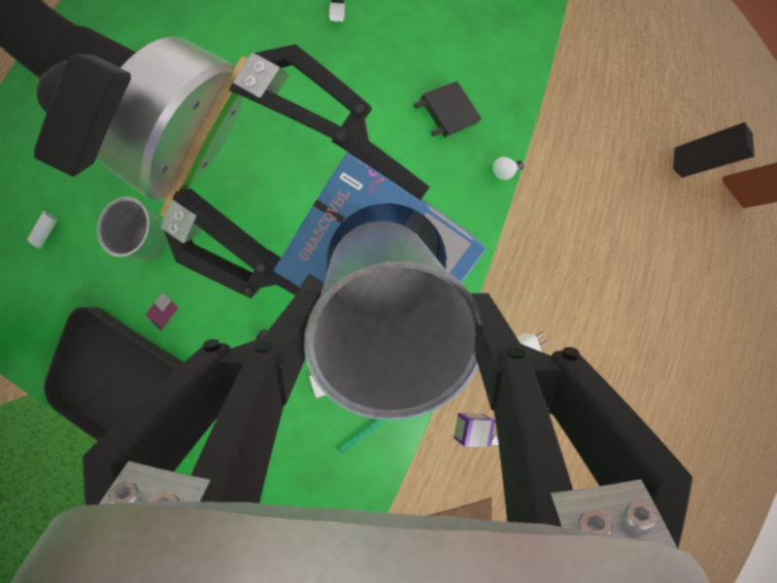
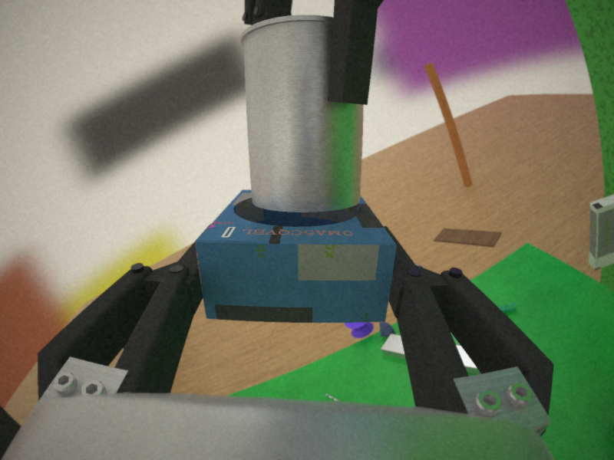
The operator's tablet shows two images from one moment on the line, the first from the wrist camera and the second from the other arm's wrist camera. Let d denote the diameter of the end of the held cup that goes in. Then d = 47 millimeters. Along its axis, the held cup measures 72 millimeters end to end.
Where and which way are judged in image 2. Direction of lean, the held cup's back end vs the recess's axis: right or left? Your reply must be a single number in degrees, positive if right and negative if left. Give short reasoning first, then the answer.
Leading end at (306, 199)
50 mm back along its center line: (304, 84)
If it were straight, that would be at (307, 83)
The difference has a component of 3.1 px left
At about 2.4 px/mm, that's 3.1 / 2.4 = 1.3 mm
Its back end leans asin(1.3 / 50) = 1° that way, so its leading end points right
Final answer: -1
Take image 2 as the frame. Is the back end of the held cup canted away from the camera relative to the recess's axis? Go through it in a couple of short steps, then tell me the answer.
If it were straight, the held cup would be seen about 76° from end-on
It's seen about 78° from end-on
Its back end leans 78 - 76 = 2° away from the camera, so its leading end points toward the camera
Final answer: yes
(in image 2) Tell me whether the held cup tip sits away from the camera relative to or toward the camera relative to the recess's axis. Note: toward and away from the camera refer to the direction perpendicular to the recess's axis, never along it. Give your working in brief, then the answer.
Image 2: leading end at (306, 199), recess at (297, 206)
Image 1: leading end at (381, 271), recess at (386, 263)
Let g be the gap along the axis, d the offset away from image 2's camera, and s the offset to the right in image 2
s ≈ 3.9 mm
In image 2 it looks 3.1 mm out along the axis: 0.97 g + 0.26 d = 3.1
In image 1 it looks -3.0 mm across the axis (right is positive): 0.78 d - 0.63 s = -3.0
Solving: g = 3.4 mm, d = -0.7 mm
Final answer: toward
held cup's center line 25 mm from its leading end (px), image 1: (384, 291)
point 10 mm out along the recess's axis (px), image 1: (387, 269)
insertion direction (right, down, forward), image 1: [-0.03, -0.36, 0.93]
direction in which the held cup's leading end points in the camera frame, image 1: [-0.08, -0.36, 0.93]
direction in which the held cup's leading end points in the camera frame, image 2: [0.01, 0.96, 0.30]
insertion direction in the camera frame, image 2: [-0.01, 0.94, 0.33]
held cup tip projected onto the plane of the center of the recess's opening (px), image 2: (305, 206)
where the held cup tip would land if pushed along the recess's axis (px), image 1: (380, 269)
